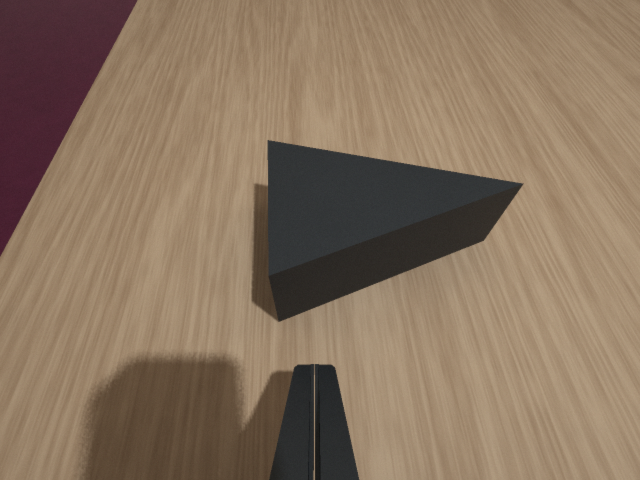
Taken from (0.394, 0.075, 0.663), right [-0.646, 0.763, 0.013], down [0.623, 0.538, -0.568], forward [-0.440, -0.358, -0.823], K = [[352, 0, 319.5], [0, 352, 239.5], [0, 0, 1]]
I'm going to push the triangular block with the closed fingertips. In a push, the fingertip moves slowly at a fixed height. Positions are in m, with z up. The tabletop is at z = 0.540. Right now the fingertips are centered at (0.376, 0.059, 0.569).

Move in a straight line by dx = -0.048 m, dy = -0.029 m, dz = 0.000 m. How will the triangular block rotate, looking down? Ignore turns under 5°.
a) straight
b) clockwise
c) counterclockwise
b

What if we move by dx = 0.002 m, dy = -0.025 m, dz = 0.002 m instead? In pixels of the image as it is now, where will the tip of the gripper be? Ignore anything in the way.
(242, 314)

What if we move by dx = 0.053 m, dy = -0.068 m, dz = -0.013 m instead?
(20, 367)
